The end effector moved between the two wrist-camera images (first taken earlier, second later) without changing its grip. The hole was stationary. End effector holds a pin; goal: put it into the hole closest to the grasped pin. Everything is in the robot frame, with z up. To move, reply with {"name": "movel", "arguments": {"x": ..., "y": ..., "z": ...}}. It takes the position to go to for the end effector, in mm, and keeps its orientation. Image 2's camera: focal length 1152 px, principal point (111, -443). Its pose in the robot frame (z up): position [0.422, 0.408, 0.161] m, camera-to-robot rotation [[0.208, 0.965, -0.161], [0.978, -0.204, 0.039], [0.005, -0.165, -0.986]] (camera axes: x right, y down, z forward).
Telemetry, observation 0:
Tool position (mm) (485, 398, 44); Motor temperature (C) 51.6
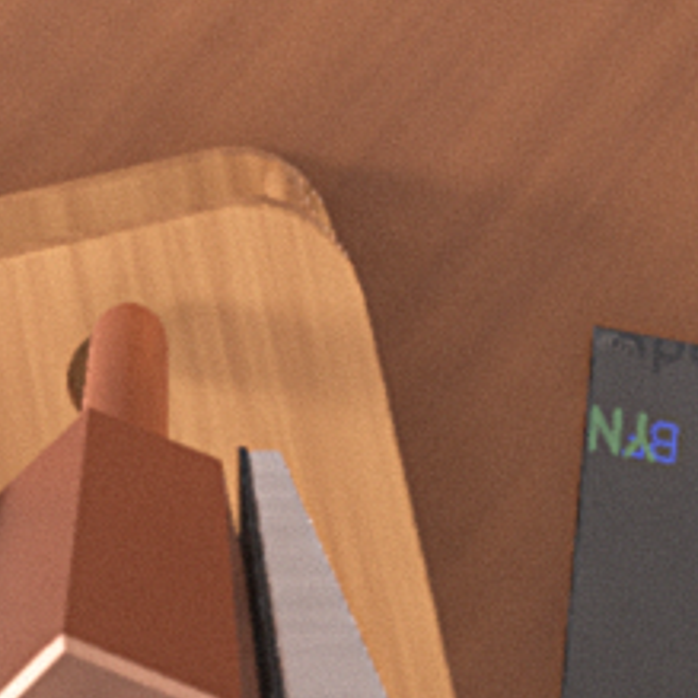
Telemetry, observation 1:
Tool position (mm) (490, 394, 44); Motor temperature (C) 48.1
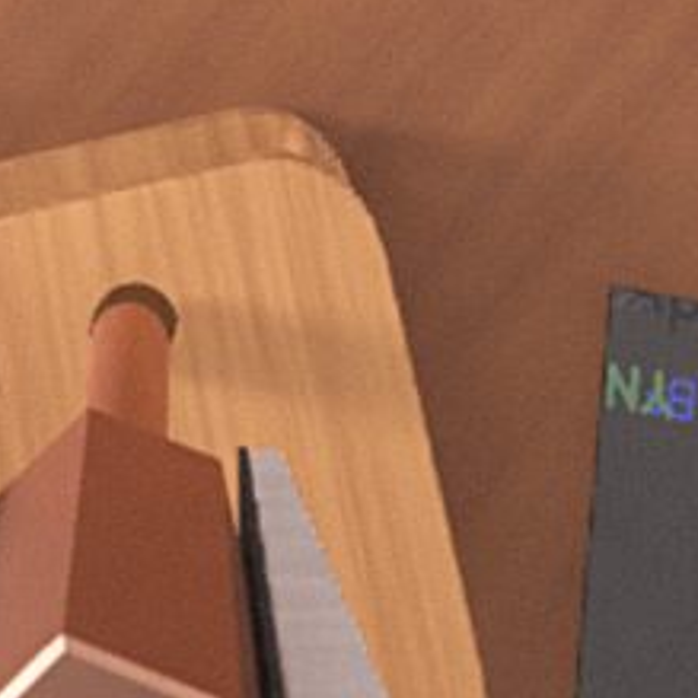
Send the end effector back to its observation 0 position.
{"name": "movel", "arguments": {"x": 485, "y": 398, "z": 44}}
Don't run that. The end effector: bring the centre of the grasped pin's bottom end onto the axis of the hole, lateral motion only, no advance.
{"name": "movel", "arguments": {"x": 490, "y": 395, "z": 44}}
